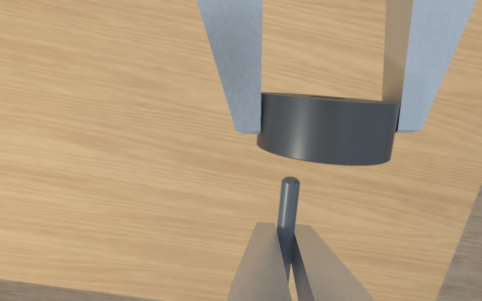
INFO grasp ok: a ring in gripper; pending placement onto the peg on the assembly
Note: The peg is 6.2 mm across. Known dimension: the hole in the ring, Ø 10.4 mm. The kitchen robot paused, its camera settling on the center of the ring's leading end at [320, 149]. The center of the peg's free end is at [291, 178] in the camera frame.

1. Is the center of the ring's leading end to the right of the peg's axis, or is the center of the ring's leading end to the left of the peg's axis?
Right

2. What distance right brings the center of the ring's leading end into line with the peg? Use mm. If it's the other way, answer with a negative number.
-7.9

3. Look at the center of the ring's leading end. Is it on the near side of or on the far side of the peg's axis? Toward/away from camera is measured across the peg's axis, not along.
Near side

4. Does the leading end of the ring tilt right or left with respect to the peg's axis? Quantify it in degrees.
0.0°

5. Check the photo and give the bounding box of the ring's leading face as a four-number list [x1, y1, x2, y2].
[256, 137, 390, 166]

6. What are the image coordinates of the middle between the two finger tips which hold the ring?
[324, 131]

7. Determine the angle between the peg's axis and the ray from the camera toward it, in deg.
74.3°

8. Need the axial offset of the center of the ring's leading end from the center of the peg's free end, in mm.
13.0 mm

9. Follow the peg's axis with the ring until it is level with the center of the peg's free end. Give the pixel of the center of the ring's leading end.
[315, 192]
